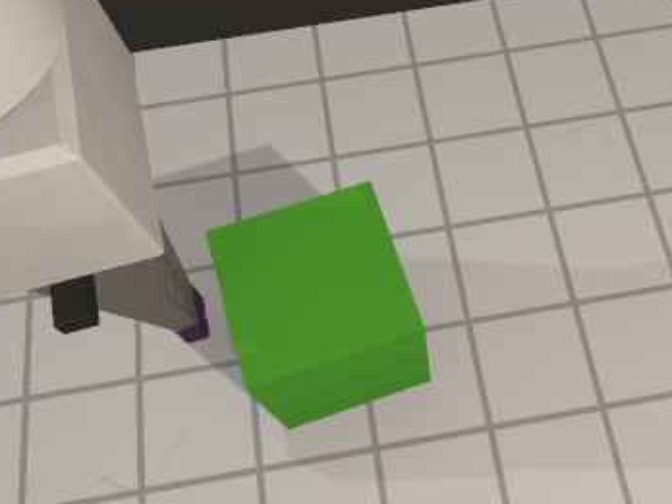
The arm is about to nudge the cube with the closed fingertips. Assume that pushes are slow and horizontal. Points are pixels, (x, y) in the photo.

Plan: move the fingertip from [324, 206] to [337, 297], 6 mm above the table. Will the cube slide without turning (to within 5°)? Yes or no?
Yes
